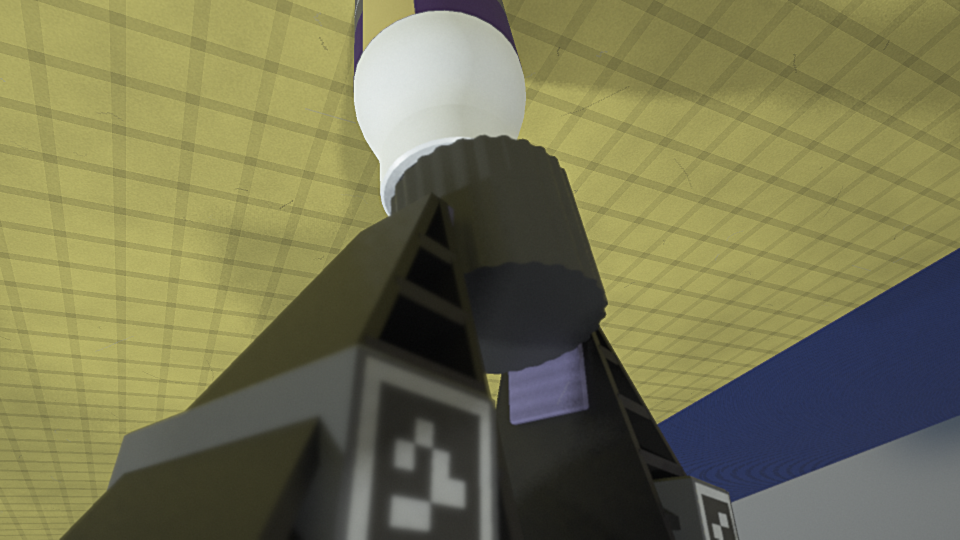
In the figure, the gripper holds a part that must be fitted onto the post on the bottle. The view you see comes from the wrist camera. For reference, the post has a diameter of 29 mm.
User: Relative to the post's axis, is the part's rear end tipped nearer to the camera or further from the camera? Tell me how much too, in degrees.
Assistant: 0 deg

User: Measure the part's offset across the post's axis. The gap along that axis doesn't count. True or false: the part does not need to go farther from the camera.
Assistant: False

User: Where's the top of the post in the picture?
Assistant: (453, 196)

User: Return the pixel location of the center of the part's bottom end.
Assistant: (480, 206)

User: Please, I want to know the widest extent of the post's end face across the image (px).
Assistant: 139

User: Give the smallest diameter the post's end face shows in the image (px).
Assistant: 97

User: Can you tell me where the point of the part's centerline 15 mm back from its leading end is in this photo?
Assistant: (492, 268)

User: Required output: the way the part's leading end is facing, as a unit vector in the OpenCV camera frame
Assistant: [-0.12, -0.79, 0.60]

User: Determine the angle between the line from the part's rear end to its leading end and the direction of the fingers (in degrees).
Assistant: 9

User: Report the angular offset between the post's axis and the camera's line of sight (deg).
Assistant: 46

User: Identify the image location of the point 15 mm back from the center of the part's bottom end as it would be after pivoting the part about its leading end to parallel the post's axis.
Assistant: (491, 268)

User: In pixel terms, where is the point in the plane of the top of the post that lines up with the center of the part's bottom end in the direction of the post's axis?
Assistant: (476, 182)
